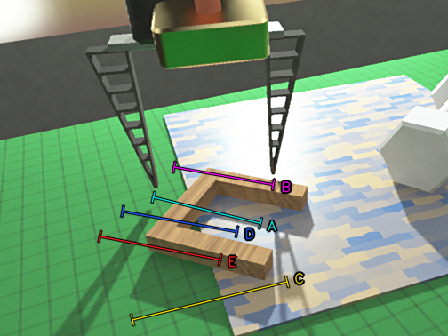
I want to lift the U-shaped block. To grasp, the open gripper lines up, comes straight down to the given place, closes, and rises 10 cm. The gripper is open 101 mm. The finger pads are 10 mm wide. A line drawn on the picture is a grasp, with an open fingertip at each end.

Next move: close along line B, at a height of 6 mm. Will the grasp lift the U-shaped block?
No
